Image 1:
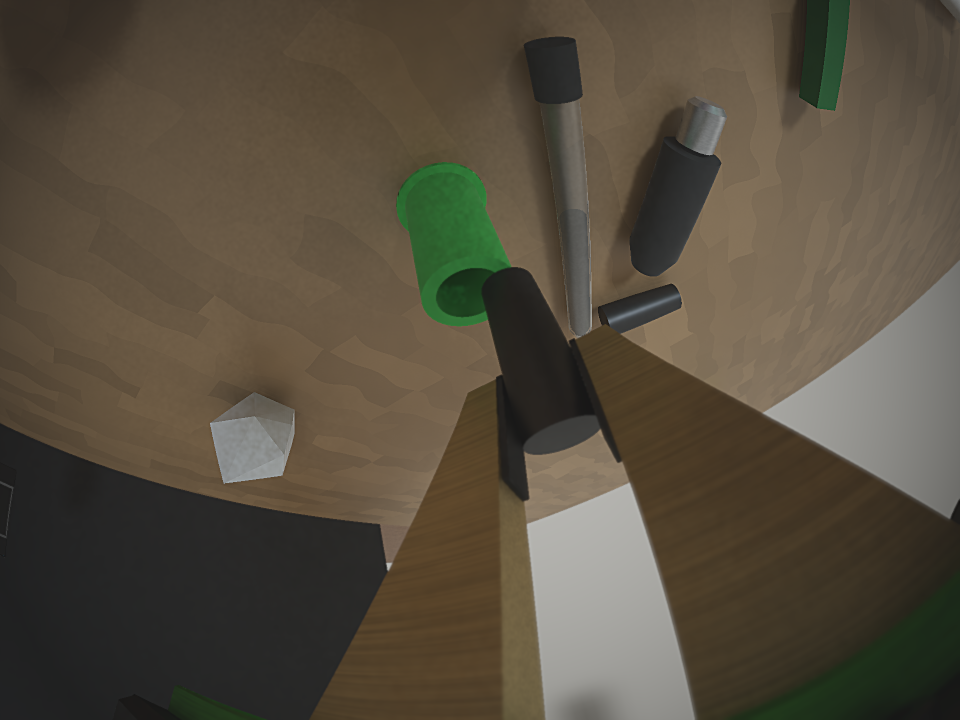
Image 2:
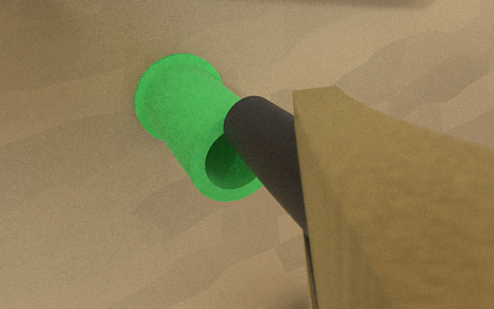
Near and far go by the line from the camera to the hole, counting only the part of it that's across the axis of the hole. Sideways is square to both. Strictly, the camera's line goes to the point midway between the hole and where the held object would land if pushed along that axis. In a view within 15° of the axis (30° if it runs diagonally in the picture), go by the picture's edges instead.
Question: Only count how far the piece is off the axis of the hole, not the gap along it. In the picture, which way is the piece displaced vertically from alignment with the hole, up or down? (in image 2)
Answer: Up
